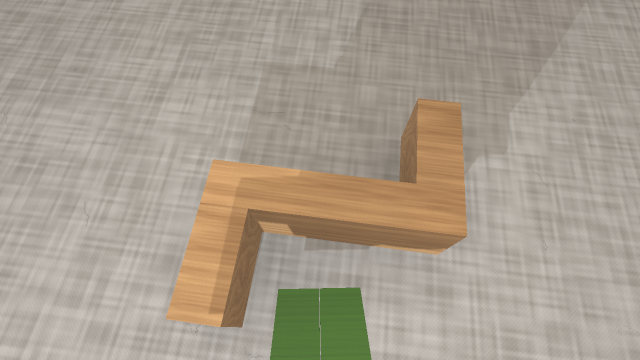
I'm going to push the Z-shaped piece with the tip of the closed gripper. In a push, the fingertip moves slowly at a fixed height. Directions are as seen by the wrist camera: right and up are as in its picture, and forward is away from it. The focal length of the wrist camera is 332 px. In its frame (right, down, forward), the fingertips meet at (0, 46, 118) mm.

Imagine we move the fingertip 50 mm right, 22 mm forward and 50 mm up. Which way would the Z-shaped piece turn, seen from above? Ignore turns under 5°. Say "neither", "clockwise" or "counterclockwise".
counterclockwise
